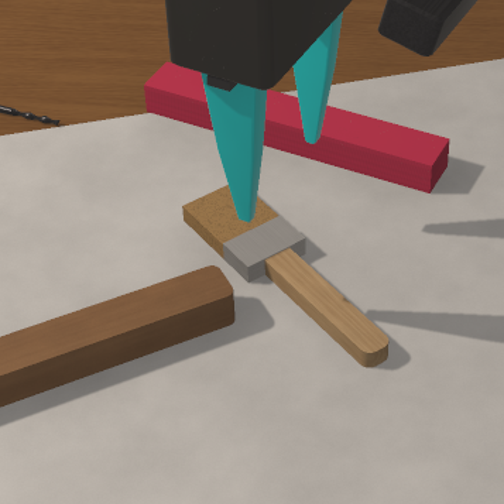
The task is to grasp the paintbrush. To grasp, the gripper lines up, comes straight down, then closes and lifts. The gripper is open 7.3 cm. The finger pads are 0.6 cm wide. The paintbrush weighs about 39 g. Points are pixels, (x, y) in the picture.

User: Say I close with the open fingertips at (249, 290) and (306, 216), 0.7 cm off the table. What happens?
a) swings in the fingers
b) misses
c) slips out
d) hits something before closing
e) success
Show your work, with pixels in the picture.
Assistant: Way in: clear.
The fingers overlap it by 0.6 cm from their tips.
Width at the pads: 3.6 cm
Once gripped, the pads press on it about 25° from head-on.
Weight: about 39 g
Center of mass: (275, 259), 0.4 cm horizontally from the middle of where it's gripped
The pads can hold that.
Answer: e
